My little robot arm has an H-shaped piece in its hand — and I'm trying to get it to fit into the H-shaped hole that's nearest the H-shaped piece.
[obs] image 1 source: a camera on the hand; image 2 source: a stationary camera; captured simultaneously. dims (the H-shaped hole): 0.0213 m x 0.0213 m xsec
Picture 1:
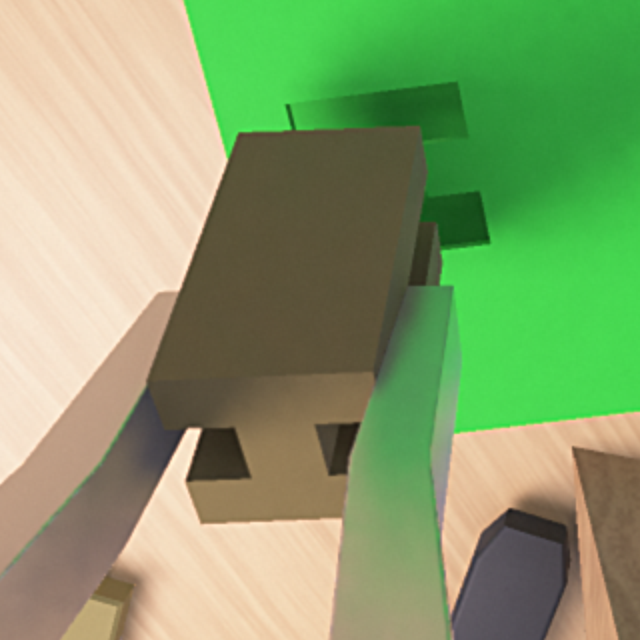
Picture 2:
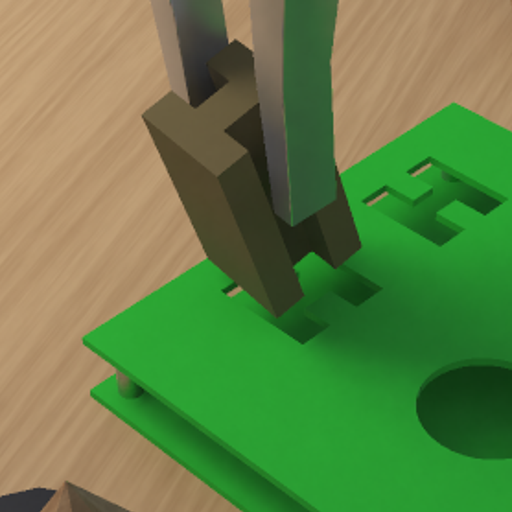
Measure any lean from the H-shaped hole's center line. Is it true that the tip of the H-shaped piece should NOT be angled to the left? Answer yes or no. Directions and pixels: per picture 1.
yes
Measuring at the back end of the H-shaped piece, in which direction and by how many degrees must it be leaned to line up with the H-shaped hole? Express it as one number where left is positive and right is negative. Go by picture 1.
+3°
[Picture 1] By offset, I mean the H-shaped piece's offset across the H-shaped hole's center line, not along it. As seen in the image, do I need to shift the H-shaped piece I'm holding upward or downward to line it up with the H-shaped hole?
upward
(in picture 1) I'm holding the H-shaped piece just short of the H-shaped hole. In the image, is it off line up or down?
down
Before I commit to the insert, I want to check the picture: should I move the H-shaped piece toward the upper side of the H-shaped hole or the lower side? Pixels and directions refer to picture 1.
Move it toward the upper side in the picture.
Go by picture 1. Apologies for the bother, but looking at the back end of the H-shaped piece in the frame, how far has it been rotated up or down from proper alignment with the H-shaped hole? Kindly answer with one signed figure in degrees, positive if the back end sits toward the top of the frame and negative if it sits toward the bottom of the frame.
-18°
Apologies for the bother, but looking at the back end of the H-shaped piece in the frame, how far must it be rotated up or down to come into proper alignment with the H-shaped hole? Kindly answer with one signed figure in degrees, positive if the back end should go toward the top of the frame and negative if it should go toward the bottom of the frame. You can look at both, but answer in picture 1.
+18°
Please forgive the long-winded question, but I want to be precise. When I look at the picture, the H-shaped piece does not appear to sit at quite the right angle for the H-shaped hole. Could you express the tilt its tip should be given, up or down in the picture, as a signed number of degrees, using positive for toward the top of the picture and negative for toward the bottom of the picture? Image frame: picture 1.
-18°
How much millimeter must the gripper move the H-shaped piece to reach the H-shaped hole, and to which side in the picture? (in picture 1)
4 mm to the right
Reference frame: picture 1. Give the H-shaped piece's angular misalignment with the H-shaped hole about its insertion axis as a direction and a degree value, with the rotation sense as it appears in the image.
clockwise 7 deg
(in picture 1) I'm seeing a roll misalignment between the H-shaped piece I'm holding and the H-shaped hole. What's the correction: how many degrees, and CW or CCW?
7° CCW
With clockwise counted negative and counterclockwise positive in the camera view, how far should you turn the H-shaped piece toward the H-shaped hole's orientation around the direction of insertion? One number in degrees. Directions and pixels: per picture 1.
+7°
